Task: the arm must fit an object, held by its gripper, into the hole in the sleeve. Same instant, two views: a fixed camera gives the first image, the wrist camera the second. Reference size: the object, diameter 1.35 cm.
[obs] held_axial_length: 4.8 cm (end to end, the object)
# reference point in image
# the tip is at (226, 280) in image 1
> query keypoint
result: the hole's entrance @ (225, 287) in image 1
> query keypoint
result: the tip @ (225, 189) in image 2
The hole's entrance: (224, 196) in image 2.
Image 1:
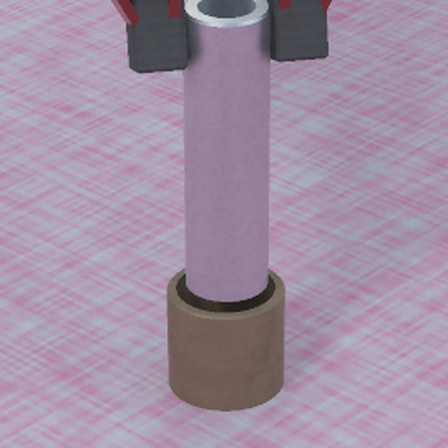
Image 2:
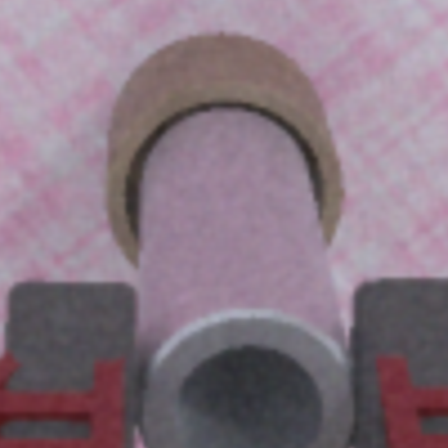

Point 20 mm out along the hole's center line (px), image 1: (225, 178)
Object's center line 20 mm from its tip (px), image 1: (226, 170)
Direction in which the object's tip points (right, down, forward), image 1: [0.03, 0.82, 0.58]
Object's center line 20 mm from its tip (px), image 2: (233, 268)
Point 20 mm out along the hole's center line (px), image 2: (233, 275)
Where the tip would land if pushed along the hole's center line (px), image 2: (224, 182)
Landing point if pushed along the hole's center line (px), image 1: (226, 290)
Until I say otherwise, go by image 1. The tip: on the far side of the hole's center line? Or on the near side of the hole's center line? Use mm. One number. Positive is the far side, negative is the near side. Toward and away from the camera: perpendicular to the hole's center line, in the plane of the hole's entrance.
-1.2
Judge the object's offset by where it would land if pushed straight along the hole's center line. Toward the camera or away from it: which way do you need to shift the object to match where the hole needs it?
Away
